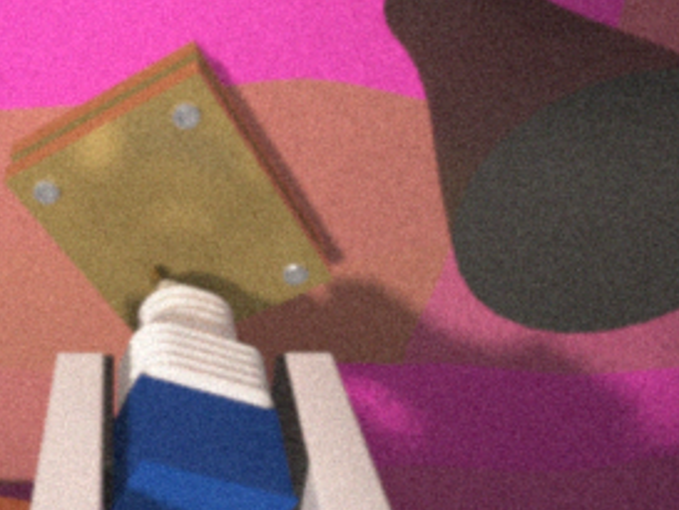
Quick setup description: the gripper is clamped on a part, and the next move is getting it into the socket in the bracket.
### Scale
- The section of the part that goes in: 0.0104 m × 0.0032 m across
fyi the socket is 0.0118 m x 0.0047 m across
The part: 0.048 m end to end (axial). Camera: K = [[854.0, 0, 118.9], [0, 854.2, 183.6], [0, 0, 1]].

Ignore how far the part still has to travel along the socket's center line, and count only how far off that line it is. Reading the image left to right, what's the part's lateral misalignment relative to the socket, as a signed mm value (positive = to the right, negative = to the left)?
+2.2 mm

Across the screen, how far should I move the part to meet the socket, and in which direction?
2.2 mm to the left

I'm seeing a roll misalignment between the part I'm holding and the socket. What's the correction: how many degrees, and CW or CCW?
36° CW

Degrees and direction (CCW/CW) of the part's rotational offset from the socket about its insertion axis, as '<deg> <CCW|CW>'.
36 CCW

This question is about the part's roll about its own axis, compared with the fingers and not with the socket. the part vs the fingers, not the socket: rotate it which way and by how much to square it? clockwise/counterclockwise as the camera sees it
counterclockwise, 21°

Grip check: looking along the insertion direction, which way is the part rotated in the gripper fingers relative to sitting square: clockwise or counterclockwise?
Clockwise

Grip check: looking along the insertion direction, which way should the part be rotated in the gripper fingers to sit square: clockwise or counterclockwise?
Counterclockwise
